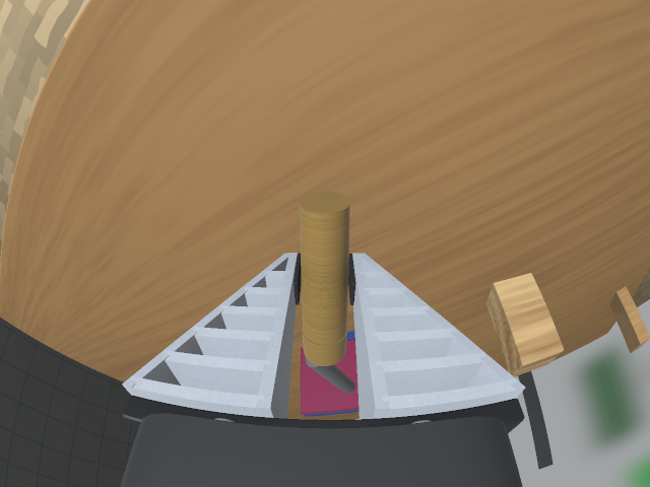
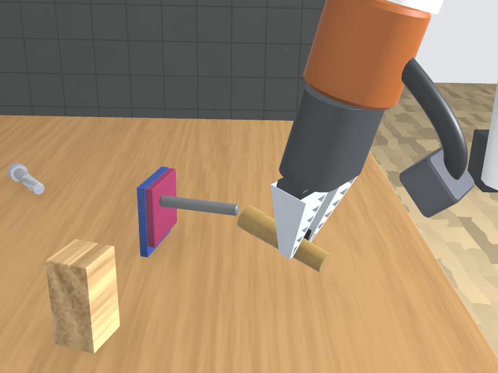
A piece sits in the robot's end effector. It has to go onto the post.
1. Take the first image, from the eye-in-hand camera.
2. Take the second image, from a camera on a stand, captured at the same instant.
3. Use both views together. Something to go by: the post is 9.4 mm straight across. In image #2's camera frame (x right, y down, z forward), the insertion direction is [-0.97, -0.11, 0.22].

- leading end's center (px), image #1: (324, 349)
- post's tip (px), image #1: (313, 357)
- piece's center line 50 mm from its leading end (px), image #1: (324, 263)
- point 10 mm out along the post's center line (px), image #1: (305, 350)
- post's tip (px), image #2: (238, 210)
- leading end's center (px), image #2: (244, 216)
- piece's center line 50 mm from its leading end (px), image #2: (298, 247)
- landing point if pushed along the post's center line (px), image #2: (235, 215)
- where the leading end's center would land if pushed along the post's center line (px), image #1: (329, 354)
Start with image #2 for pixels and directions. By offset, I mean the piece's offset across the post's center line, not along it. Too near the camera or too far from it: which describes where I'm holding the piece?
Too near the camera.
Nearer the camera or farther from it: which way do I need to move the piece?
Farther from it.
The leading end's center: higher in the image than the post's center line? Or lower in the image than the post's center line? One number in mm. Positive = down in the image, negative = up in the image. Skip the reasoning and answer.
4
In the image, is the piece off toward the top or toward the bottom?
Bottom
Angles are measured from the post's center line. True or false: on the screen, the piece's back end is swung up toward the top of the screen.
False
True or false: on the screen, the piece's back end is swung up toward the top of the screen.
False
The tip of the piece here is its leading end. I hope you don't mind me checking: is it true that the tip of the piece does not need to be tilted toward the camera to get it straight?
No
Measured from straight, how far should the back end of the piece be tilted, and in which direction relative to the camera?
12°, away from the camera
